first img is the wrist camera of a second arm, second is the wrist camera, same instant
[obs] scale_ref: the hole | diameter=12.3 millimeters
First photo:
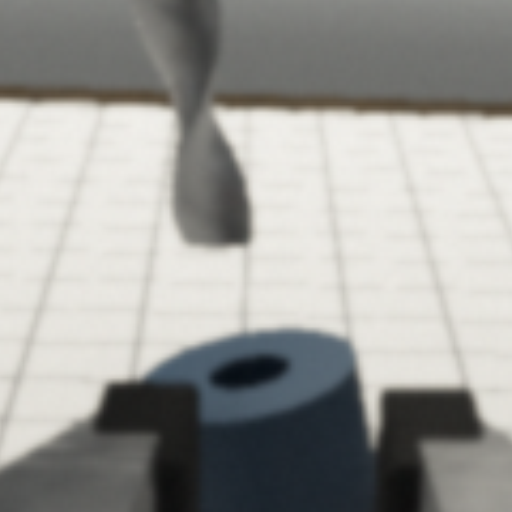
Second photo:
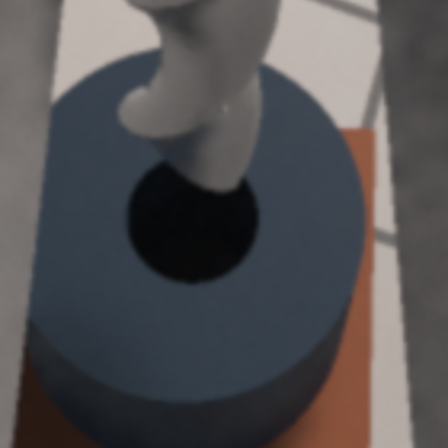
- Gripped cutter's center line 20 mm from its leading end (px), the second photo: (194,62)
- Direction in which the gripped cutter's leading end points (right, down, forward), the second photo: [-0.06, 0.47, 0.88]
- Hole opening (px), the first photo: (249,371)
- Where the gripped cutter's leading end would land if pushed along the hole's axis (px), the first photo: (243,371)
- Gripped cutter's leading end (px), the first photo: (217,242)
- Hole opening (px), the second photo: (192,217)
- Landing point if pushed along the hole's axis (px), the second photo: (186,208)
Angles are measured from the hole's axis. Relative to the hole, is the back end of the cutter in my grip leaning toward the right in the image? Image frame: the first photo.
Yes
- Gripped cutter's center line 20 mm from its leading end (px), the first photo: (193,106)
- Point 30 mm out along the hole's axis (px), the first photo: (209,177)
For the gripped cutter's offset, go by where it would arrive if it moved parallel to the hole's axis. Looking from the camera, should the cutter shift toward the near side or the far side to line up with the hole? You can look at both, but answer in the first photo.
Near side
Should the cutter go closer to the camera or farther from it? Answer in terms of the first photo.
Closer
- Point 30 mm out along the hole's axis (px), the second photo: (195,111)
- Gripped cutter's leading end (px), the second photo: (187,138)
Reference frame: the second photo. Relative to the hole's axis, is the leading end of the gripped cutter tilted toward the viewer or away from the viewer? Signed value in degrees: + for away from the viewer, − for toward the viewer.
+1
